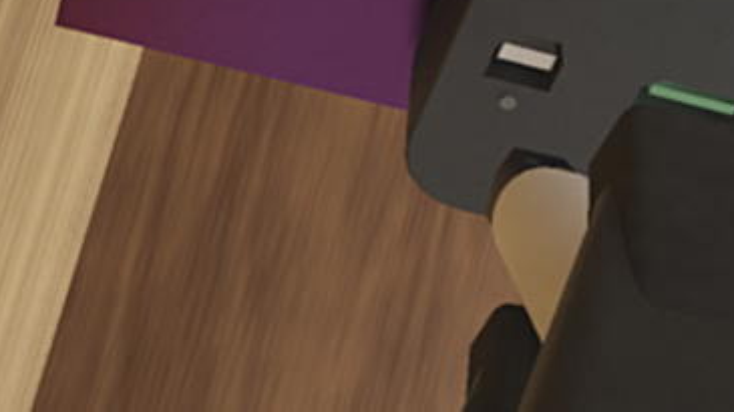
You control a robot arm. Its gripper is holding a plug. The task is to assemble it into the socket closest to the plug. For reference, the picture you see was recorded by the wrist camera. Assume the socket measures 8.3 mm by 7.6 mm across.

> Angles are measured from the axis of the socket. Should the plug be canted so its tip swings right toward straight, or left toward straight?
Right

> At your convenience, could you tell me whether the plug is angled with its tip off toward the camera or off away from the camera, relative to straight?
Away

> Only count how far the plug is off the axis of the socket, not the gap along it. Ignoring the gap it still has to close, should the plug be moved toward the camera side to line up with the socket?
Yes

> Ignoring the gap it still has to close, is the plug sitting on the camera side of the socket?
No
